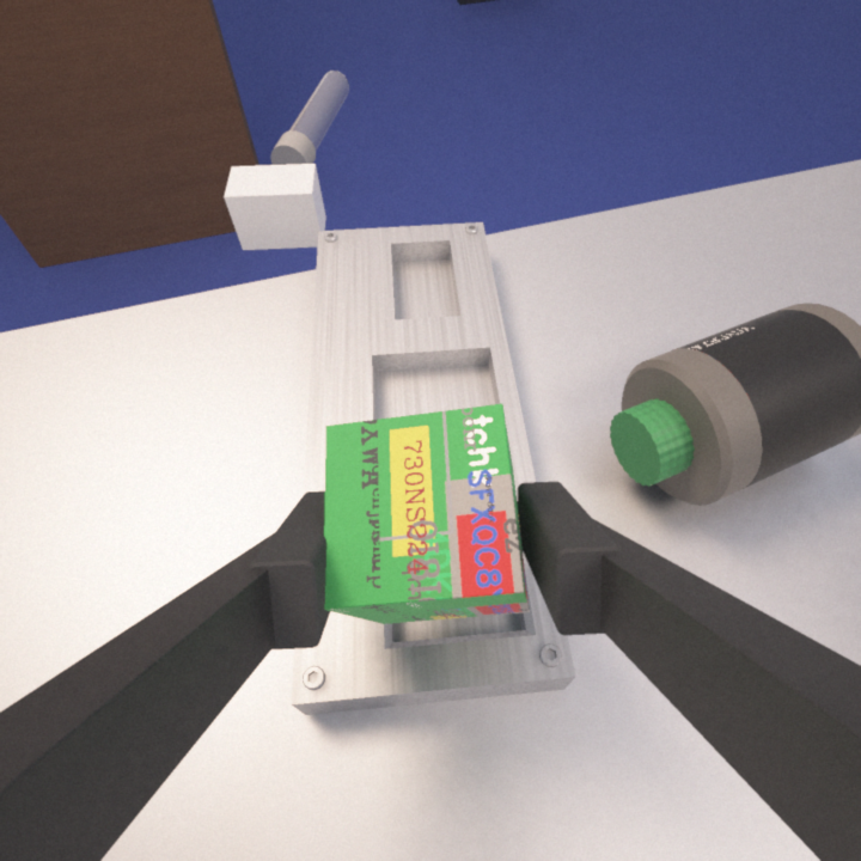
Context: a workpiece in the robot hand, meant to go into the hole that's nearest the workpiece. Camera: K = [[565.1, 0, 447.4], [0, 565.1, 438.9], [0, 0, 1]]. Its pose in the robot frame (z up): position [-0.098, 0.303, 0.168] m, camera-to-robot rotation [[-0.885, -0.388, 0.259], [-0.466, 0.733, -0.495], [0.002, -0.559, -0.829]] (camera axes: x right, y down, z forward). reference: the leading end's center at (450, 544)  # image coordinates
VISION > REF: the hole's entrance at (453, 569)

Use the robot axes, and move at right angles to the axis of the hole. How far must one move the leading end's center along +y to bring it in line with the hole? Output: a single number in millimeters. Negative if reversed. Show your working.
Move right ≈ 0.9 mm, along [-0.90, -0.44, 0.00]
Move farther from the camera ≈ 2.2 mm, along [0.44, -0.90, 0.00]
y: 0.9 × -0.44 + 2.2 × -0.9 = -2.4 mm
Answer: -2.4

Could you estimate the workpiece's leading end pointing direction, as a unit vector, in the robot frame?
[-0.04, -0.26, -0.96]

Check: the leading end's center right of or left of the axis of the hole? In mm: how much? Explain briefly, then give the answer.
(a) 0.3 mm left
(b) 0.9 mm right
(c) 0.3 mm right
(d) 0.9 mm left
Leading end at (450, 544), hole at (453, 569)
Gap along the axis ≈ 22.1 mm
Pushed straight in, it lands at (450, 577)
Its miss has a component of 3.1 px left
Scale that way ≈ 3.6 px/mm
Offset = 3.1 / 3.6 = 0.9 mm
Answer: d

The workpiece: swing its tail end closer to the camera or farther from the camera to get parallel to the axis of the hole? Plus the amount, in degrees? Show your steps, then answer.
Leading end at (450, 544)
30 mm back along its center line: (427, 515)
If it were straight, that would be at (451, 484)
The difference has a component of 29.2 px closer to the camera
At about 4.5 px/mm, that's 29.2 / 4.5 = 6.5 mm
Its tail end leans asin(6.5 / 30) = 13° that way, so its leading end points farther from the camera
Answer: Farther, 13°

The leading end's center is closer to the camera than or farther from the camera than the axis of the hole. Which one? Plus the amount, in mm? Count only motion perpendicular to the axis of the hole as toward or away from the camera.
Closer, 2.2 mm

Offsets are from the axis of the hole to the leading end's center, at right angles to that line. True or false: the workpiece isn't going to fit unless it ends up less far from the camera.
False

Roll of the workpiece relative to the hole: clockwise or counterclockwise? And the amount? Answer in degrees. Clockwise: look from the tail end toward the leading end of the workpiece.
Clockwise, 2°

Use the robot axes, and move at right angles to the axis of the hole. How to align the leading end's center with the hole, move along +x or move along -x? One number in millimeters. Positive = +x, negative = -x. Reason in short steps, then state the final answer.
Move right ≈ 0.9 mm, along [-0.90, -0.44, 0.00]
Move farther from the camera ≈ 2.2 mm, along [0.44, -0.90, 0.00]
x: 0.9 × -0.9 + 2.2 × 0.44 = 0.2 mm
Answer: +0.2

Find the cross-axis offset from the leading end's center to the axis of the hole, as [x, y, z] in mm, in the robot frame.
[0.2, -2.4, 0.0]

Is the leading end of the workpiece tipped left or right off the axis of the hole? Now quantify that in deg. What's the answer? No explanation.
Right, 9°

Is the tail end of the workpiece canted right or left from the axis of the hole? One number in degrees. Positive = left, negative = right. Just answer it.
+9

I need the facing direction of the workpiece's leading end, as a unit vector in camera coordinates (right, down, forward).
[0.16, 0.36, 0.92]

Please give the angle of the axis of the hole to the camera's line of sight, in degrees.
21°
